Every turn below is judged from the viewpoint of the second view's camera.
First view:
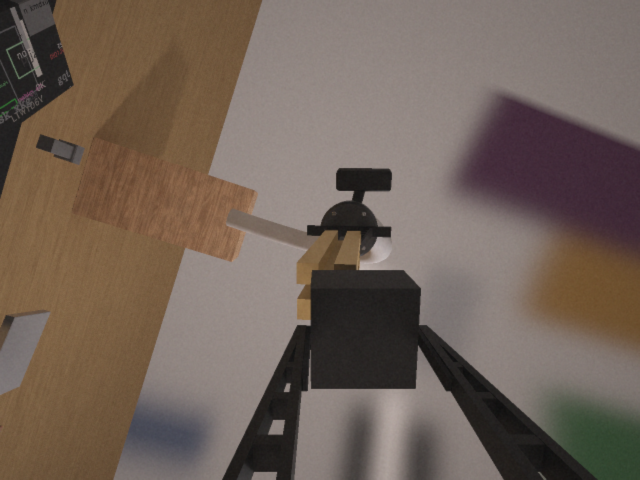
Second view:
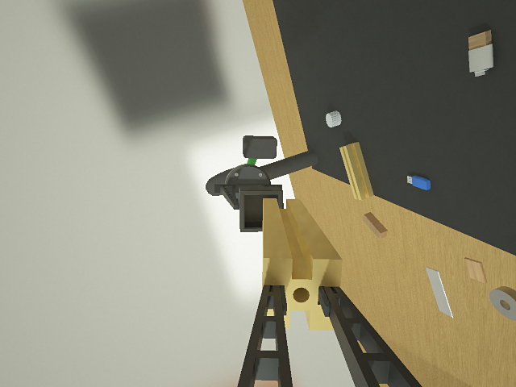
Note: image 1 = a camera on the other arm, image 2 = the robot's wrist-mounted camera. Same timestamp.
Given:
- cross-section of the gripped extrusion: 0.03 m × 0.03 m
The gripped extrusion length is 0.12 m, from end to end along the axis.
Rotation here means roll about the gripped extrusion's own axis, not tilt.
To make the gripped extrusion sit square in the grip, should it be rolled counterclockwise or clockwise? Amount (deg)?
0 degrees
